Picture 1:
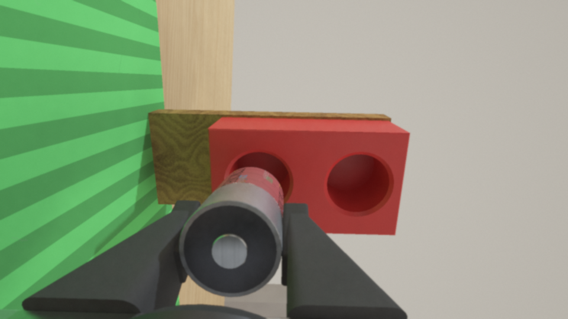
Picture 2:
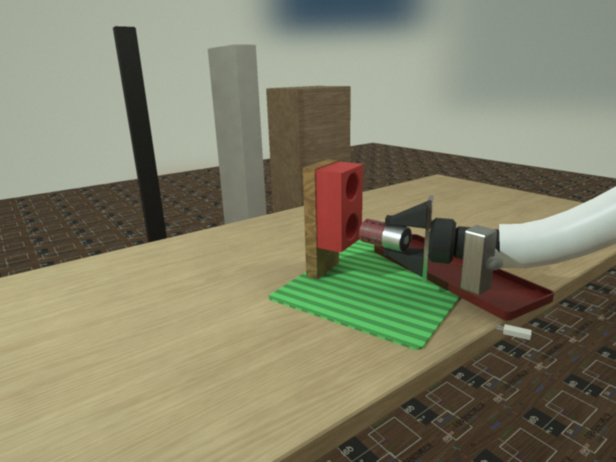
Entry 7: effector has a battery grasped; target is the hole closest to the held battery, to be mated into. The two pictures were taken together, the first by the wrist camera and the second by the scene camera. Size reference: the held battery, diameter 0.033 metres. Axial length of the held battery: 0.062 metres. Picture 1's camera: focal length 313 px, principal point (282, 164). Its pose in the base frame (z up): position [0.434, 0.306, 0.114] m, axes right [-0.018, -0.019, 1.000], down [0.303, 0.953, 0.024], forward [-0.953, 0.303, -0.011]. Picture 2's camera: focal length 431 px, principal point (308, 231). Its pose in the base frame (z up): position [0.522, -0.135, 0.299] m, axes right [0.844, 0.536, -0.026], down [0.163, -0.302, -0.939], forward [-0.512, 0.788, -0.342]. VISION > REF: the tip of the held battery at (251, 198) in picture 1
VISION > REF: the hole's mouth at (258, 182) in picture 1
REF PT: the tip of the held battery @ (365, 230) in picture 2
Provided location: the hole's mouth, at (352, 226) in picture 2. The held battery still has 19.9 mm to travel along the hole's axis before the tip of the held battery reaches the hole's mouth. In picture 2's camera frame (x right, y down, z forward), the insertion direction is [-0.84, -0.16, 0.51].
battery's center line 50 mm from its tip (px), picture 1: (235, 236)
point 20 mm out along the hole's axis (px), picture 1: (255, 197)
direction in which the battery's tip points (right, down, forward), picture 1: [0.01, -0.16, 0.99]
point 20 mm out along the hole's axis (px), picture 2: (365, 229)
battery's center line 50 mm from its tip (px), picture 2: (398, 238)
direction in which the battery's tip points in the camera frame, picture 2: [-0.76, -0.20, 0.62]
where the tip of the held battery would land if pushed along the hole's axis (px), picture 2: (352, 228)
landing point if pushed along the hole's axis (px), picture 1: (255, 184)

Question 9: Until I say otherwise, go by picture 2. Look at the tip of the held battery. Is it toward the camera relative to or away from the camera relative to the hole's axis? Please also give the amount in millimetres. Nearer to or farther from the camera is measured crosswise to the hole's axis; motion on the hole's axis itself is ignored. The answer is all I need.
away, 1.7 mm

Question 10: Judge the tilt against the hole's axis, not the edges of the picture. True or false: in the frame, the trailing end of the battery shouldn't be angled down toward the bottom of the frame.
True

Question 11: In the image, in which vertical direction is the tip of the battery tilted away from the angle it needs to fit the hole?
Up

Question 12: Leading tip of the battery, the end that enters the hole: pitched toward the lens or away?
Away

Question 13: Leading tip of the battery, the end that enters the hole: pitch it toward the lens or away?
Toward the lens

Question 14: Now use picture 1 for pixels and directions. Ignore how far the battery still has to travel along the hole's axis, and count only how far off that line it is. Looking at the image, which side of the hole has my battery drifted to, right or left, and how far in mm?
Left, 1.8 mm

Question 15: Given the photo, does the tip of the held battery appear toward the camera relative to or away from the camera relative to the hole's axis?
away

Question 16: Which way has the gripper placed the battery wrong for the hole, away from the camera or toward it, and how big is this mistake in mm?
Away from the camera, 1.5 mm.
